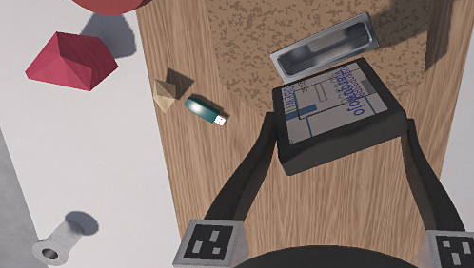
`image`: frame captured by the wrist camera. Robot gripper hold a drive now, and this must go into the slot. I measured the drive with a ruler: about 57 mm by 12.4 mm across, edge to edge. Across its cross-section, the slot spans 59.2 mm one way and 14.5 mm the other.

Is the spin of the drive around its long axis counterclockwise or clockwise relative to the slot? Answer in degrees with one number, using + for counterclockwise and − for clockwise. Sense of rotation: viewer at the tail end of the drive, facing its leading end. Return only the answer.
-7

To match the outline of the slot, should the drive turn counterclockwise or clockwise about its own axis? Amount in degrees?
Counterclockwise, 7 degrees

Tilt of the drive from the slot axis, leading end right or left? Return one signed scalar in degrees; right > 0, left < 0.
-12

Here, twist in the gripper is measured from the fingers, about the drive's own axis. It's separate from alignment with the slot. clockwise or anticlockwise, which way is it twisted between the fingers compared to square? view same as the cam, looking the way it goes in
anticlockwise

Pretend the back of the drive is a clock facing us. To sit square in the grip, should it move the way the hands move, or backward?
It should move the way the hands move, 19°.

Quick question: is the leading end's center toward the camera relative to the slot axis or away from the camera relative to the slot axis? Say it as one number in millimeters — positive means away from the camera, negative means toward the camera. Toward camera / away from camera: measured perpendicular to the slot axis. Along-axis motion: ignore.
10

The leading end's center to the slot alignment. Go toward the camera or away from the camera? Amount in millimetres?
Toward, 10 mm
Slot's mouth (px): (323, 50)
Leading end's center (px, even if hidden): (320, 81)
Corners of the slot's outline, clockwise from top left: (277, 58), (362, 21), (371, 42), (287, 77)
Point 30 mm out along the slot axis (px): (320, 65)
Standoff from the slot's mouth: 28 mm
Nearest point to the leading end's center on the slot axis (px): (320, 64)
